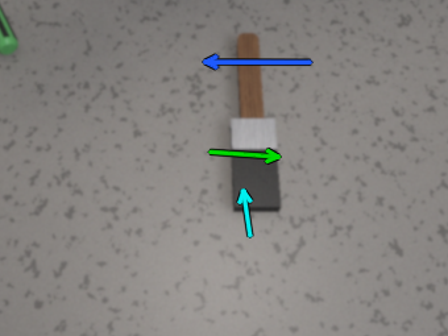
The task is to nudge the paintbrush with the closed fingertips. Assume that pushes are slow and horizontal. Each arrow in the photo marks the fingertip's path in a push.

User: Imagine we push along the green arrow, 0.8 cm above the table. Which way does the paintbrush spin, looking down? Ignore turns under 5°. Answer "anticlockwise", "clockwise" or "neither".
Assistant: anticlockwise
